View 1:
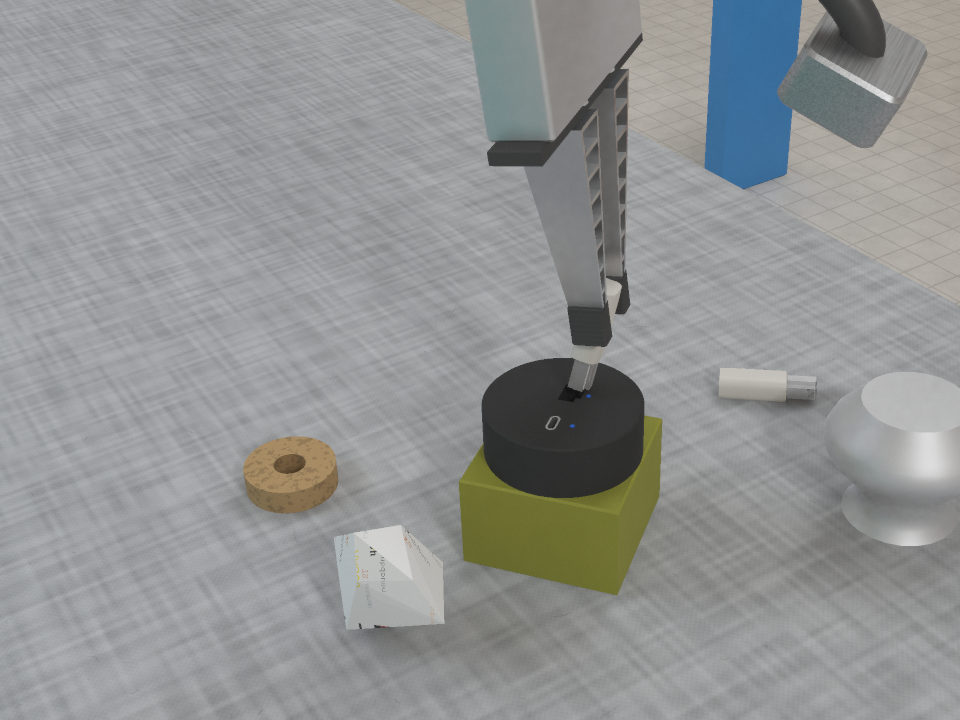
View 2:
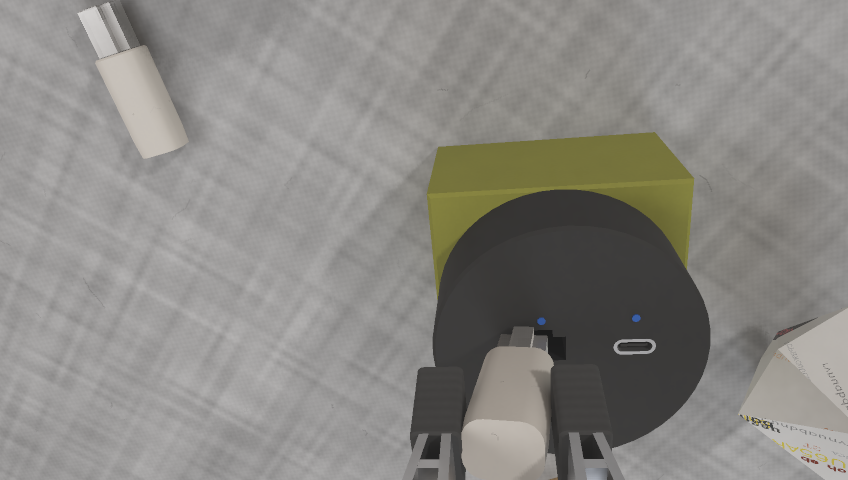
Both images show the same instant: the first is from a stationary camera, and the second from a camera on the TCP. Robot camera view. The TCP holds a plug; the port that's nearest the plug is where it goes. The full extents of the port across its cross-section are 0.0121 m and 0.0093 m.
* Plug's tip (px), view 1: x=578, y=384
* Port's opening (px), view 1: x=569, y=393
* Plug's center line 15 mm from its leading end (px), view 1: x=586, y=354
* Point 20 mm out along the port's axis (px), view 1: x=569, y=354
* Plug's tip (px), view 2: x=524, y=346
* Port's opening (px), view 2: x=542, y=349
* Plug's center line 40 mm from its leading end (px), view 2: x=507, y=426
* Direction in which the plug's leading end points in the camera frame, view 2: [0.23, -0.23, 0.95]
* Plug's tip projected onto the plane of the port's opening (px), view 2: x=524, y=341
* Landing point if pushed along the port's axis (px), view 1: x=578, y=388
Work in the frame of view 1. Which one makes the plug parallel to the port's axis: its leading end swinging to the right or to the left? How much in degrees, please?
Right, 13°
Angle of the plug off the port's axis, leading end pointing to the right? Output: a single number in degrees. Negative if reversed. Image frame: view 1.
-13
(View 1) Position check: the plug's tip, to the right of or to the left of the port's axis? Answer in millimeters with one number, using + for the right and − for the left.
4
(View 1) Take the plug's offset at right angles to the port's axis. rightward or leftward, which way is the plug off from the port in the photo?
rightward
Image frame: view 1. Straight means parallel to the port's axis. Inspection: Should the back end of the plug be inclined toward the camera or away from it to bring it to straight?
The back end should be inclined 3° toward the camera.
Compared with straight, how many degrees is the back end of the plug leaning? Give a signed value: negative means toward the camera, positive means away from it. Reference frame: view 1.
+3°
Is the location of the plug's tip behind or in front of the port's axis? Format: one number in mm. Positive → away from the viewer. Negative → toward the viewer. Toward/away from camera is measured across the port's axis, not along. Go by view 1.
4
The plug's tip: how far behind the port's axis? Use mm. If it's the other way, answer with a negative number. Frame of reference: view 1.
4
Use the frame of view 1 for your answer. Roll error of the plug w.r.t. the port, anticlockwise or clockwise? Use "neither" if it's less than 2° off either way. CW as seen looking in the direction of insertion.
neither
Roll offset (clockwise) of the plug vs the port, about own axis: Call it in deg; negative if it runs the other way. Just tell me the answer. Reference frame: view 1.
0
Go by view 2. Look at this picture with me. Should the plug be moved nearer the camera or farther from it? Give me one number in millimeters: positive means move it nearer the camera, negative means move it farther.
-3 mm
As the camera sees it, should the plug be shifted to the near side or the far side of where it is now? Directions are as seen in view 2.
the far side
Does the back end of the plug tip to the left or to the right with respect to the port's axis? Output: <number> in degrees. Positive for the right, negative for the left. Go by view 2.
-6
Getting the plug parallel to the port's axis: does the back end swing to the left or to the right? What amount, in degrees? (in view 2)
Right, 6°
